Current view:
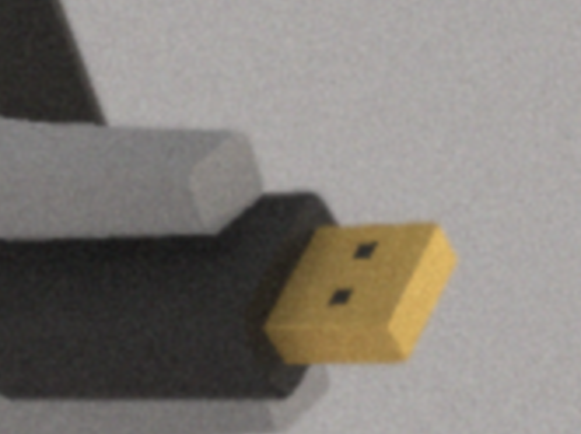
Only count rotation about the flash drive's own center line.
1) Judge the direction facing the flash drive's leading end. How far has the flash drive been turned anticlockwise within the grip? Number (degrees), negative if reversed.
18
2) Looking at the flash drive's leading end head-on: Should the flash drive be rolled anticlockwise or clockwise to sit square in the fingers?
clockwise
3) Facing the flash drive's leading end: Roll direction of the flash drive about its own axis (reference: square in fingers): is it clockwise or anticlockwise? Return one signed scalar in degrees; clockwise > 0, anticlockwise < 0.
-18
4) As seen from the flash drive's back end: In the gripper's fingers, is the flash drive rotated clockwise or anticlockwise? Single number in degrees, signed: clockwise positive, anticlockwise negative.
18
